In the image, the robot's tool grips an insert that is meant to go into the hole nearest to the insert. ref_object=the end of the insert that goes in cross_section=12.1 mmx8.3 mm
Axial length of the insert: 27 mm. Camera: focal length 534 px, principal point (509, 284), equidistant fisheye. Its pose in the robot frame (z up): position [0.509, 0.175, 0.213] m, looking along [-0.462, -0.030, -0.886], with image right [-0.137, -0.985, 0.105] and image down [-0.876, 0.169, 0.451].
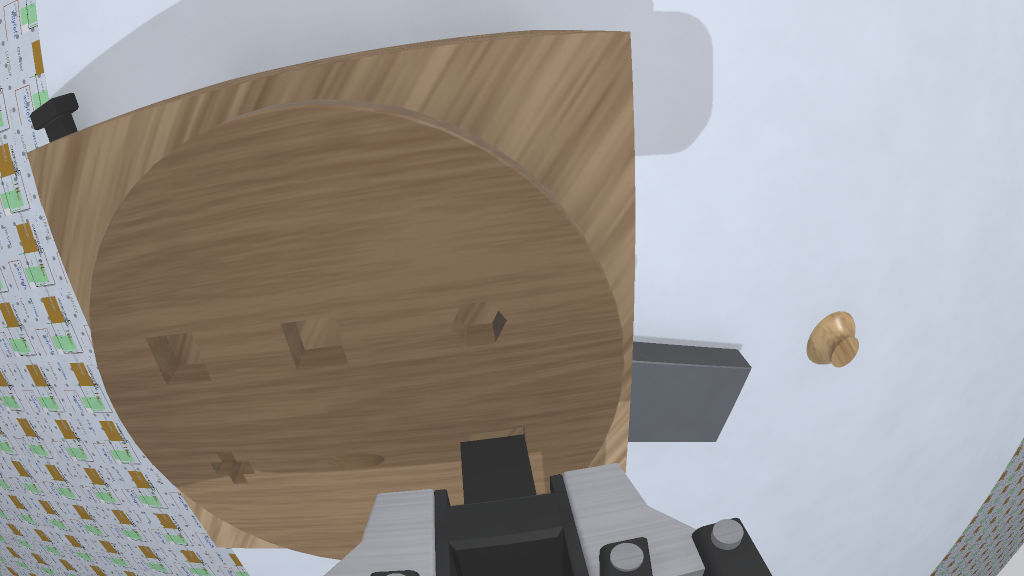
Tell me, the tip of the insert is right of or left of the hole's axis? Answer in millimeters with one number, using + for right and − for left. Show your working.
Tip at (494, 453), hole at (496, 446)
Gap along the axis ≈ 7.4 mm
Pushed straight in, it lands at (491, 428)
Its miss has a component of 3.3 px left
Scale that way ≈ 4.87 px/mm
Offset = 3.3 / 4.87 = 0.7 mm
Answer: -0.7

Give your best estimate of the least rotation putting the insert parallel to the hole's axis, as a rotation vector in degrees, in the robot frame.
[-1, -1, 0]

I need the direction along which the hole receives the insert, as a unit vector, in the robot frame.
[0.00, 0.00, -1.00]

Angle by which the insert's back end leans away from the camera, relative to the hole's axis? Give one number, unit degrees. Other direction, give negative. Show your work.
Tip at (494, 453)
20 mm back along its center line: (505, 535)
If it were straight, that would be at (504, 536)
The difference has a component of 1.2 px toward the camera
At about 3.44 px/mm, that's 1.2 / 3.44 = 0.3 mm
Its back end leans asin(0.3 / 20) = 1° that way, so its tip points away from the camera
Answer: -1

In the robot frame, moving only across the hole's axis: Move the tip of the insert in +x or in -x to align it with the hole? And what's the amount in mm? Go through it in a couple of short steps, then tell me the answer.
Move right ≈ 0.7 mm, along [-0.07, -1.00, 0.00]
Move away from the camera ≈ 5.3 mm, along [-1.00, 0.07, 0.00]
x: 0.7 × -0.07 + 5.3 × -1.0 = -5.3 mm
Answer: -x, 5.3 mm

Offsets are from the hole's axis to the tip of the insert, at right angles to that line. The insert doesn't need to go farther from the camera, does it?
Yes, it does.

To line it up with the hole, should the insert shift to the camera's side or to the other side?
the other side
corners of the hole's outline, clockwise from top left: (464, 435), (524, 427), (527, 456), (470, 463)
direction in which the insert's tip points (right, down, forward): [-0.11, -0.43, 0.89]
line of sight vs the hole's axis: 45°
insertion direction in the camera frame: [-0.10, -0.45, 0.89]
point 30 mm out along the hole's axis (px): (512, 565)
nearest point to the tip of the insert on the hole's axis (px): (499, 471)
